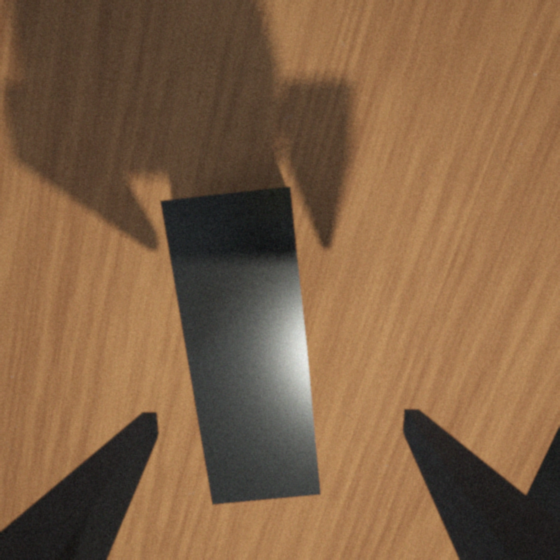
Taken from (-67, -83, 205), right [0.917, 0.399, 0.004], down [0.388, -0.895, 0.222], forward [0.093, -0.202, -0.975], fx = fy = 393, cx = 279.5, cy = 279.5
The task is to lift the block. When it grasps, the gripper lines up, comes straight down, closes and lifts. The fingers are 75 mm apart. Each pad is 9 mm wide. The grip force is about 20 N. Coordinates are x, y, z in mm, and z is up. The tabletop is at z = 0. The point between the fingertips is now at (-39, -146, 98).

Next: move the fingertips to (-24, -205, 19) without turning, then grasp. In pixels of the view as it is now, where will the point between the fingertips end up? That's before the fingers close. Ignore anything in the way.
(261, 437)

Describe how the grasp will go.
It's held firmly, and lifts cleanly.
